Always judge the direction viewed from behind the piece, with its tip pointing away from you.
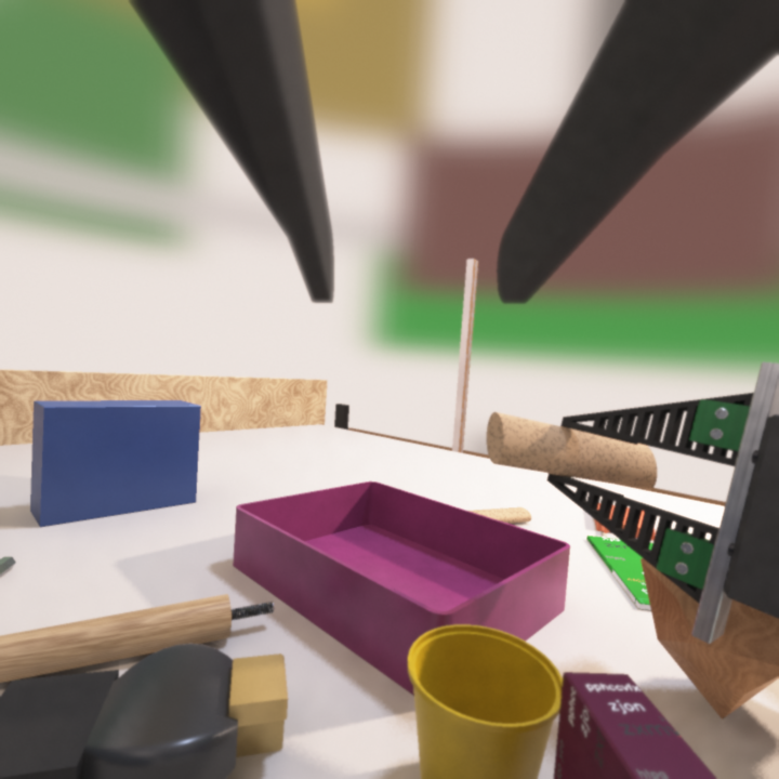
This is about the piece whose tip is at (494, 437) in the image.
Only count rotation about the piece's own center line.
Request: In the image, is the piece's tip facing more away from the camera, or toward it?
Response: Toward

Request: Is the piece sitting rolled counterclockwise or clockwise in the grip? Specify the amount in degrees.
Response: Clockwise, 25°

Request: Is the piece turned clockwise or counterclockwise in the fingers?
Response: Clockwise
